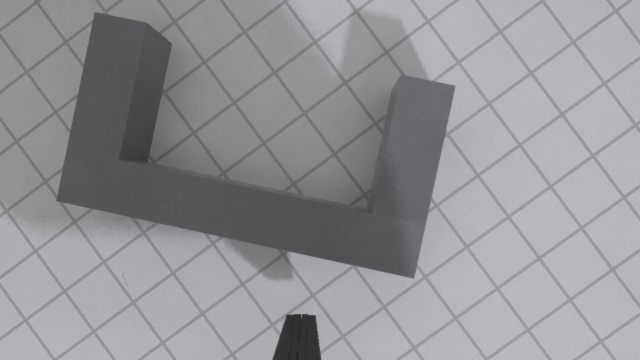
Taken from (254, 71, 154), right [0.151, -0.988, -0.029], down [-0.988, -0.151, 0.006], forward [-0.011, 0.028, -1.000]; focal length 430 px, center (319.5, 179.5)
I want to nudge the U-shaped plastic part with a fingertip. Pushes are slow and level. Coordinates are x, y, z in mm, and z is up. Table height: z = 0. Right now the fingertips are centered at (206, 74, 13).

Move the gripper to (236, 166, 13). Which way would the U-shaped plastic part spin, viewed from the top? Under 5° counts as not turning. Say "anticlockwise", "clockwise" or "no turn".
no turn

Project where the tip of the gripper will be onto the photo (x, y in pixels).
(43, 190)

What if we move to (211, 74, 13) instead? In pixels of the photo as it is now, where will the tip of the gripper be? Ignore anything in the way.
(304, 305)

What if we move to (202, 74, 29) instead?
(296, 351)
